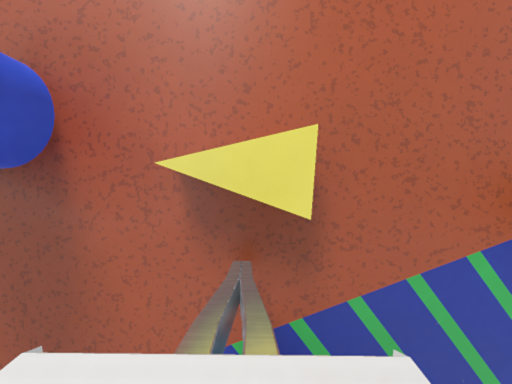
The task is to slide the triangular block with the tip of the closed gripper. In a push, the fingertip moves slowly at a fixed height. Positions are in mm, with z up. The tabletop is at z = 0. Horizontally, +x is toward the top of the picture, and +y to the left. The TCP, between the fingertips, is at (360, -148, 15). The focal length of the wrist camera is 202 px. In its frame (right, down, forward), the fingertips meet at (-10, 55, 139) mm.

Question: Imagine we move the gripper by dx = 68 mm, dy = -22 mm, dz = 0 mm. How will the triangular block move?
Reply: It slides, and turns counterclockwise by about 30° (seen from above).

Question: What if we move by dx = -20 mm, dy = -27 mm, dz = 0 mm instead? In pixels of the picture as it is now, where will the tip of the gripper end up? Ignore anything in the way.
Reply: (280, 300)

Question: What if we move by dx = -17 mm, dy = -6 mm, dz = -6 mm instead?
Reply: (250, 292)
